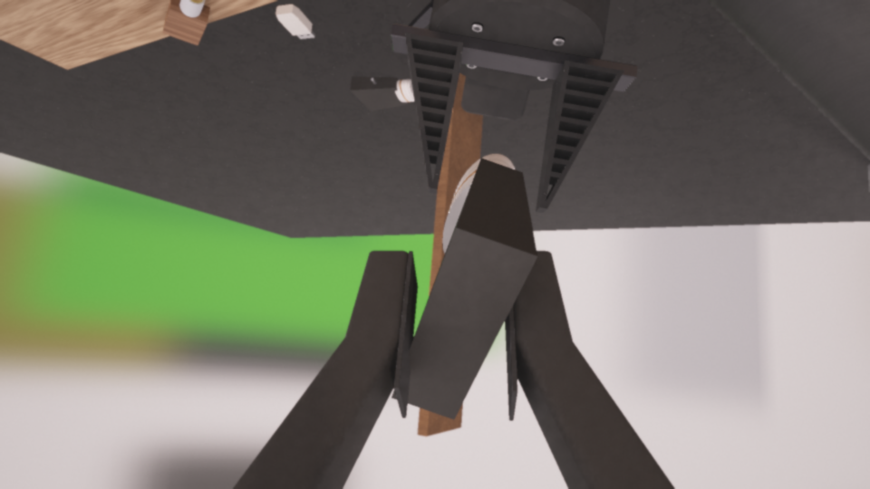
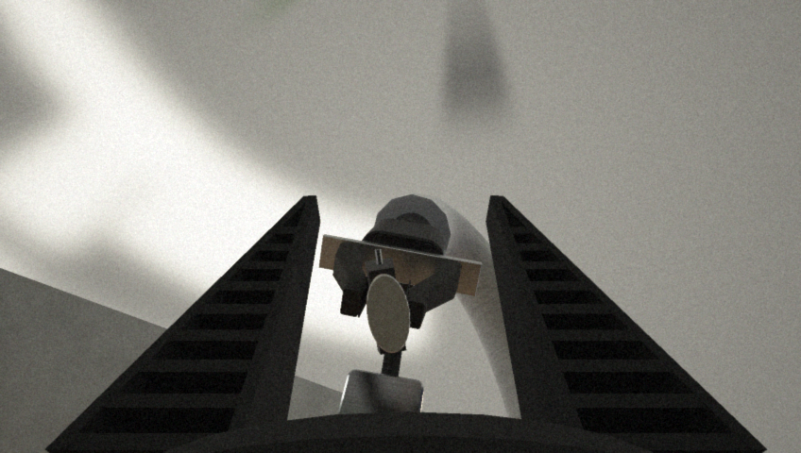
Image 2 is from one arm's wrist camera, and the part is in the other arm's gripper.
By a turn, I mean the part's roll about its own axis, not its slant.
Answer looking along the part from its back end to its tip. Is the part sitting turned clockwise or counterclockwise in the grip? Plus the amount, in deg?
Clockwise, 19°
